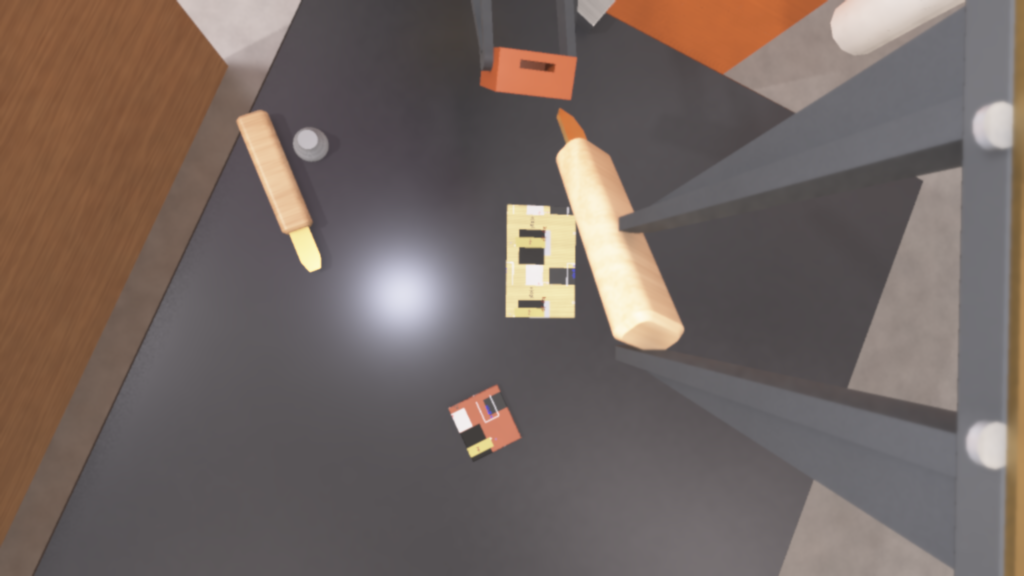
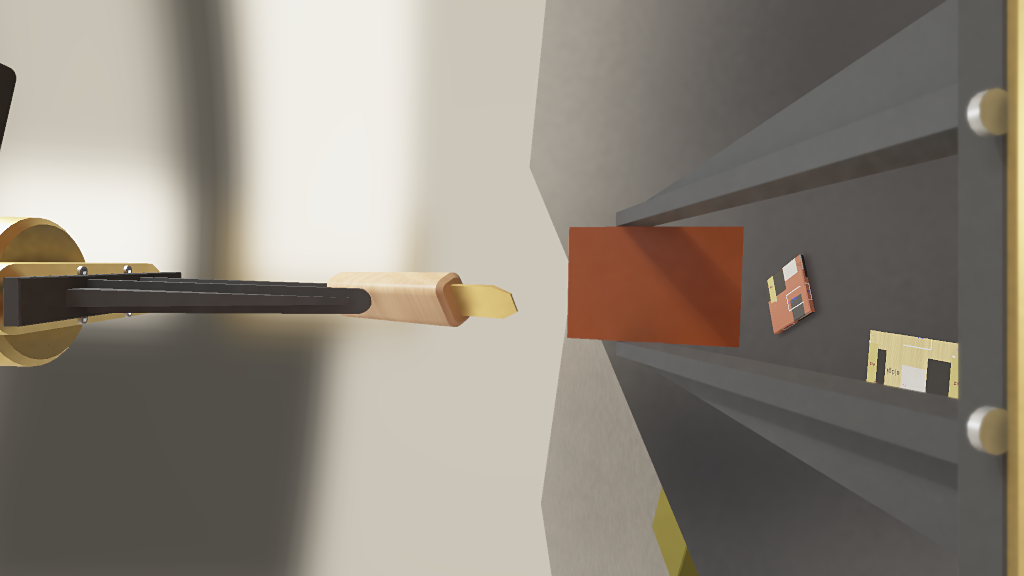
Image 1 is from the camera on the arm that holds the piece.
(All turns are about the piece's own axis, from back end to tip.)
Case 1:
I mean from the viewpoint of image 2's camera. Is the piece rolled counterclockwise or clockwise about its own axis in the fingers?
Counterclockwise

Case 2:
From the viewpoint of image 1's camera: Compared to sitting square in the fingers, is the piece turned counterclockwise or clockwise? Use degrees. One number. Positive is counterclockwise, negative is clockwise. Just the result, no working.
-27

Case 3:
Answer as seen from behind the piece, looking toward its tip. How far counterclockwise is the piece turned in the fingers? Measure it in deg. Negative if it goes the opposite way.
-27

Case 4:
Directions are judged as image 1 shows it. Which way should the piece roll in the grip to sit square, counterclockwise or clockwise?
Counterclockwise

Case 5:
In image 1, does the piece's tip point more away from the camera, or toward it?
Away
